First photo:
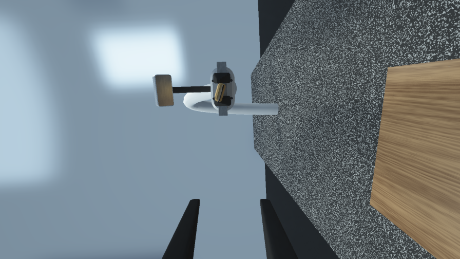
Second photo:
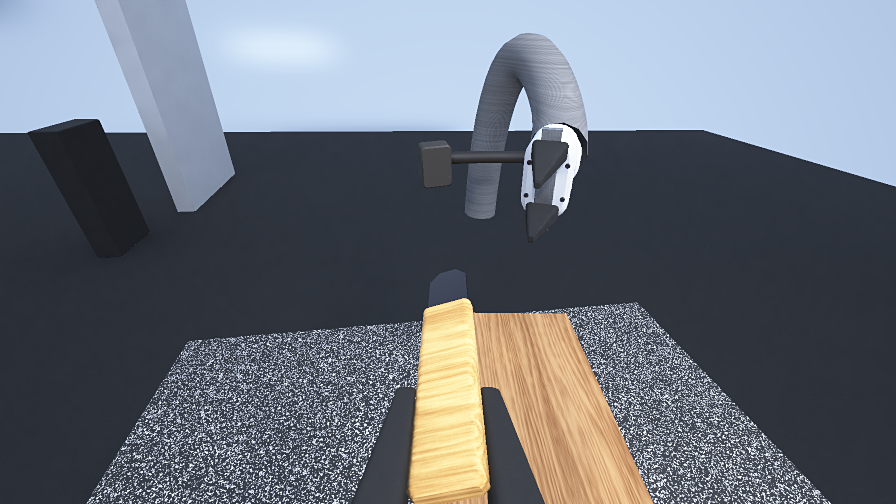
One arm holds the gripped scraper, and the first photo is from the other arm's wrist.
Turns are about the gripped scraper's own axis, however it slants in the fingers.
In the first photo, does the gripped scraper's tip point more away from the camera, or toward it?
Toward

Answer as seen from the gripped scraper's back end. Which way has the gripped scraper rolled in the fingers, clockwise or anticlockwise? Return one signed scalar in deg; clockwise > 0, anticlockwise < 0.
-18

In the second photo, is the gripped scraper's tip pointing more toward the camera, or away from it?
Away
